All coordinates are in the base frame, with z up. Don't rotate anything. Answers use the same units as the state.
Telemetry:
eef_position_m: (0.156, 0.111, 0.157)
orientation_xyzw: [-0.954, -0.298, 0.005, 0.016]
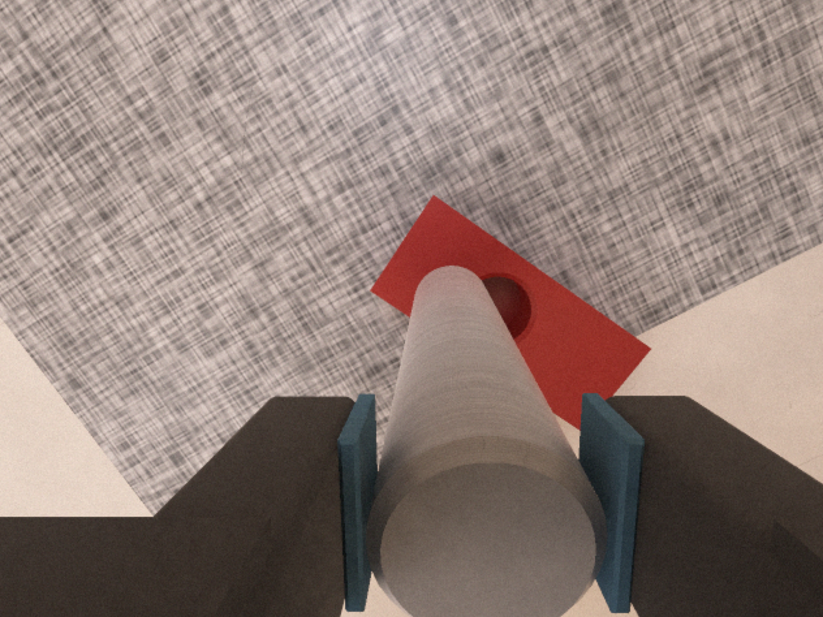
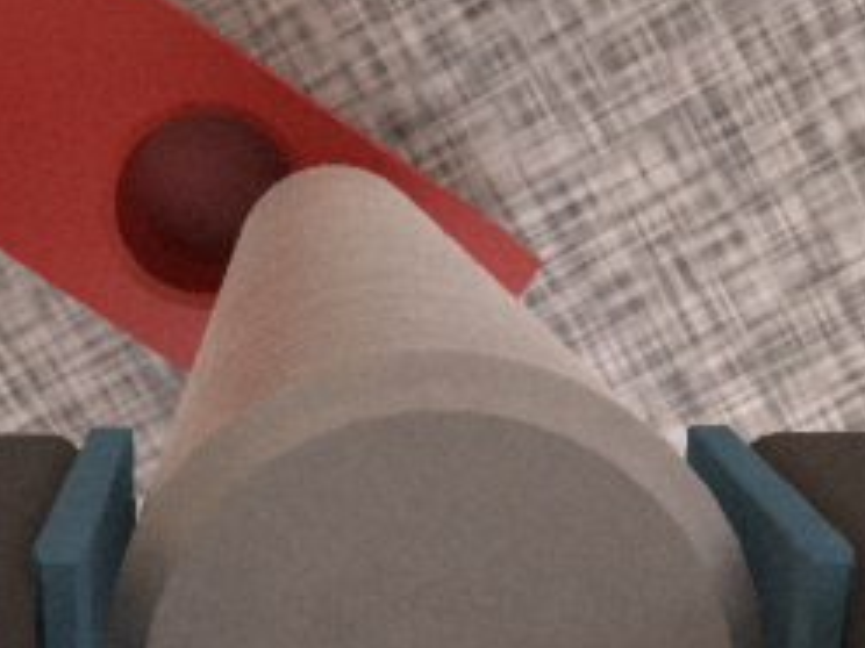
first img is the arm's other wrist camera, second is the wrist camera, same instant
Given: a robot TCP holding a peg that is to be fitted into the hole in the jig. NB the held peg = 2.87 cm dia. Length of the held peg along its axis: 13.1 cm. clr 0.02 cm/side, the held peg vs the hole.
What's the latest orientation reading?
[-0.954, -0.298, 0.005, 0.016]

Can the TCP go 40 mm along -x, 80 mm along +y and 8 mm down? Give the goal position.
(0.116, 0.191, 0.149)
